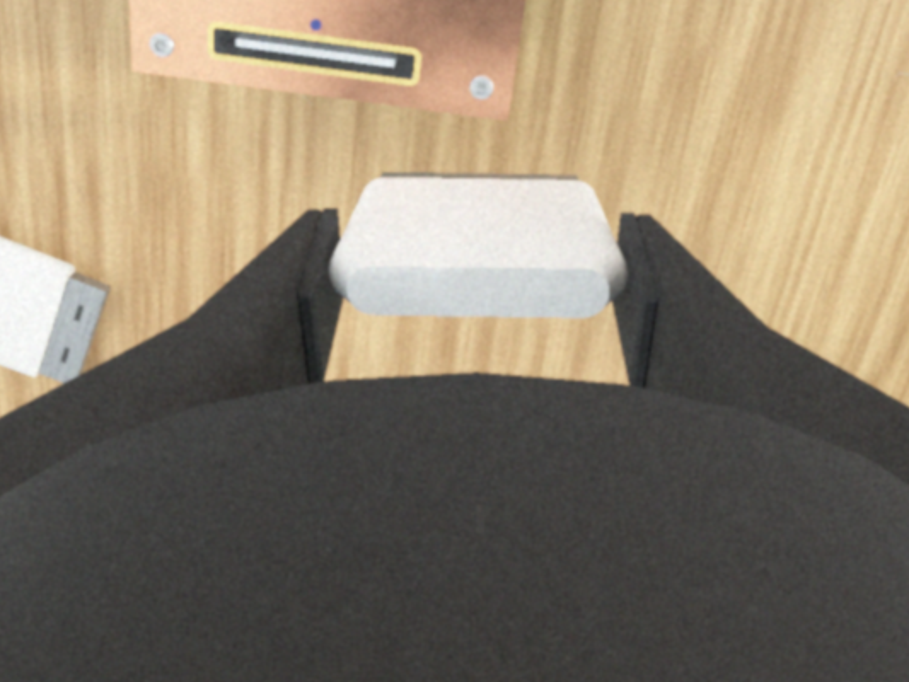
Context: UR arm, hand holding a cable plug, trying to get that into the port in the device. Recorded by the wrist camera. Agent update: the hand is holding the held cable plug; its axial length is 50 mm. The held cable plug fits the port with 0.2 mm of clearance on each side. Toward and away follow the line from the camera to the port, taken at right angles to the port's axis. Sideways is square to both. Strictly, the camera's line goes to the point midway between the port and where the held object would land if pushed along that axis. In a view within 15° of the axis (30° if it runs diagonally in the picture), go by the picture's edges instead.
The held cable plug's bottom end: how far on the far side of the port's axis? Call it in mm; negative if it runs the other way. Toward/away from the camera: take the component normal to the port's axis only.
10.2

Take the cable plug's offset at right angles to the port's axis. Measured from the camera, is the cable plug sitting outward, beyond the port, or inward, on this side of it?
Outward

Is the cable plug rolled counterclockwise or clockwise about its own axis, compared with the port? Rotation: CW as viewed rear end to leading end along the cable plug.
Counterclockwise

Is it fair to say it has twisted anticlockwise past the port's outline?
Yes

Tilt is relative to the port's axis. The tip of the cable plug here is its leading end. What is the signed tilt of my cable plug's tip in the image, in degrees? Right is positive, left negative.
1.5°

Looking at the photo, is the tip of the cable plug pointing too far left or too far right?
It's pointing too far right.

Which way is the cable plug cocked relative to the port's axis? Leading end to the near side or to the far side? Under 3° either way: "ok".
Far side

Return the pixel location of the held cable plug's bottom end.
(479, 184)

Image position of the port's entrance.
(314, 54)

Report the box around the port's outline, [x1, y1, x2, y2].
[213, 27, 415, 80]

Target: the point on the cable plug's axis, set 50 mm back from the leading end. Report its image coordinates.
(478, 291)

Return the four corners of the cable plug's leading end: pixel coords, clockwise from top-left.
(381, 171), (577, 174), (576, 196), (382, 194)

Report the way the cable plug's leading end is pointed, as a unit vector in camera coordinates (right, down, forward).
[0.00, -0.34, 0.94]

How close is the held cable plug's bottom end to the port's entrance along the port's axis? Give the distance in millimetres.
7.6 mm

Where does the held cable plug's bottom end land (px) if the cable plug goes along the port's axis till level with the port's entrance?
(480, 169)
